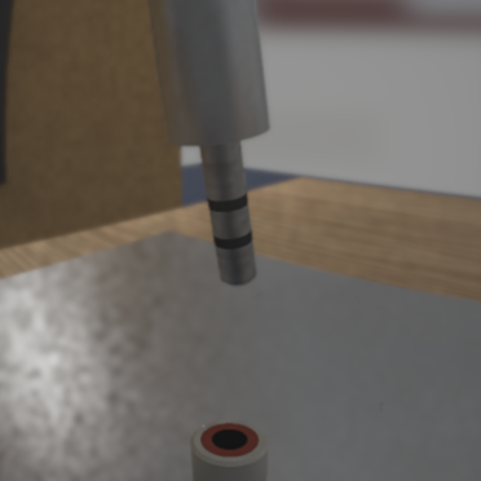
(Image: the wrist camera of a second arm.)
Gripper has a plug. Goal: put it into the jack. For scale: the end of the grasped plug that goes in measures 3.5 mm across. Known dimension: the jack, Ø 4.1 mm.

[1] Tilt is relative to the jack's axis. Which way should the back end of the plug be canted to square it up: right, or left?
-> It should be canted right.
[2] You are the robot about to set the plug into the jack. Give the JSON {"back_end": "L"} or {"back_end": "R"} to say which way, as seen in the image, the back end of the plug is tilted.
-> {"back_end": "L"}
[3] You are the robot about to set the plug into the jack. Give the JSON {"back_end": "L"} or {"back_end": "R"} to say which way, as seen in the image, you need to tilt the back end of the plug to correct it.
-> {"back_end": "R"}
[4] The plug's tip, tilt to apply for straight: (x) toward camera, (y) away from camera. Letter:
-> x
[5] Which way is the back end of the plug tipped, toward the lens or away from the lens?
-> Toward the lens
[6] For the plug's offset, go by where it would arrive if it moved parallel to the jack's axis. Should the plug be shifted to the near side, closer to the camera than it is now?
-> No
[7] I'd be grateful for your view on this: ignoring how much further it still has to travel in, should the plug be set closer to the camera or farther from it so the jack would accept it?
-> farther
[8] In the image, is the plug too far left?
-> No
